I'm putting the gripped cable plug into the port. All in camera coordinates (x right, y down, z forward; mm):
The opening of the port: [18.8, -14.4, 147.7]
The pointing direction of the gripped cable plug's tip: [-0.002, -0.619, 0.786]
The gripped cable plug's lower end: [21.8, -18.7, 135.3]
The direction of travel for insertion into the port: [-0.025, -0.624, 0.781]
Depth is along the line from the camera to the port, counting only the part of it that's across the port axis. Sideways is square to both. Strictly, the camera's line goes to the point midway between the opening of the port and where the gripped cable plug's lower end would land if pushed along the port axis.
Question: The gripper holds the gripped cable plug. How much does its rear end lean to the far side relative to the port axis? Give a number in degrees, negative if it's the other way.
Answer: -1
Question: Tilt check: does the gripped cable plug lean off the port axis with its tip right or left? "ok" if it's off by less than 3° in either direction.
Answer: ok
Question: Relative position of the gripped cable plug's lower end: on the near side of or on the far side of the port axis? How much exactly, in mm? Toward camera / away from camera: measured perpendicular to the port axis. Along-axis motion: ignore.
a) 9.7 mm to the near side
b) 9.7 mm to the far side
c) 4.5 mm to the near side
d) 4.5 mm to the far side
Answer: a
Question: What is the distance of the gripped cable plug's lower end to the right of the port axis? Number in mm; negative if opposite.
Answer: 6.0
